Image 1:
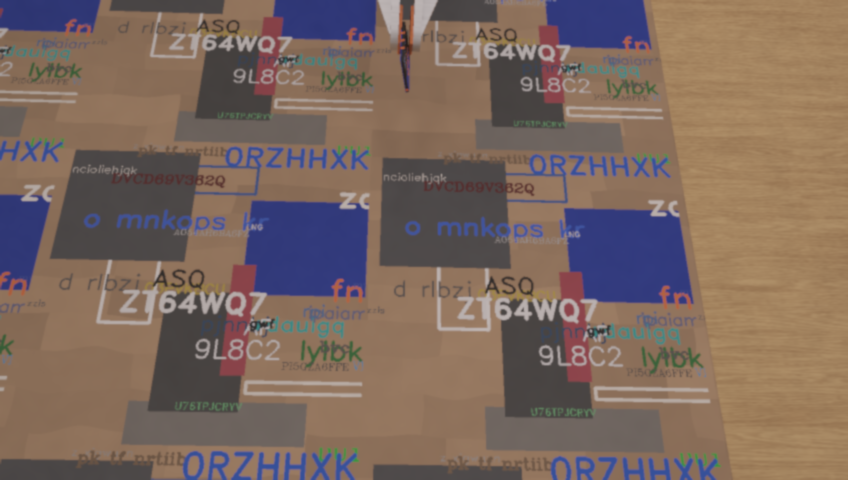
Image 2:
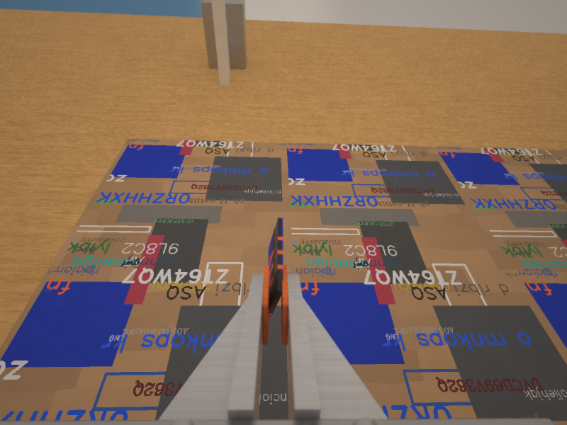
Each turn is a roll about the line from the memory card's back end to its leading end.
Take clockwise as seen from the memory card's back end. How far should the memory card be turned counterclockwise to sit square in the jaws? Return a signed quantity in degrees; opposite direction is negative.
+10

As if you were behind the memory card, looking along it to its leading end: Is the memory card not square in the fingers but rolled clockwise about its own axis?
yes

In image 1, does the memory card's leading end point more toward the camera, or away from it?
toward

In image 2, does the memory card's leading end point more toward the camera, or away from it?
away
